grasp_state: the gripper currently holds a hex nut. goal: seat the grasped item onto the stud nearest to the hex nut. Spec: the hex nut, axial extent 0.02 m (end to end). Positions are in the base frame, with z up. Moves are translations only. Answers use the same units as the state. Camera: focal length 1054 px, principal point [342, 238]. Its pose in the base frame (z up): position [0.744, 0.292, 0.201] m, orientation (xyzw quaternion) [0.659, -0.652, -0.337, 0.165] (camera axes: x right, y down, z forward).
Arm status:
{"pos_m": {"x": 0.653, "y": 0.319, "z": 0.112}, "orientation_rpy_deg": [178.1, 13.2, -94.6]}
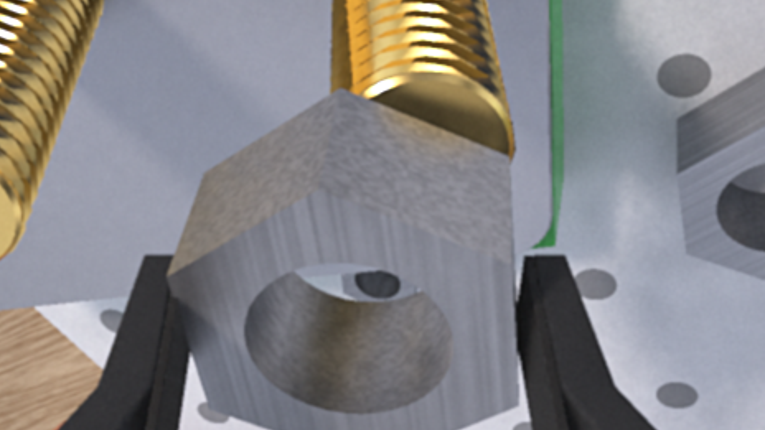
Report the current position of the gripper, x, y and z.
{"x": 0.653, "y": 0.319, "z": 0.112}
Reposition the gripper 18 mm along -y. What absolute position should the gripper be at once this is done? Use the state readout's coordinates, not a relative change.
{"x": 0.653, "y": 0.301, "z": 0.112}
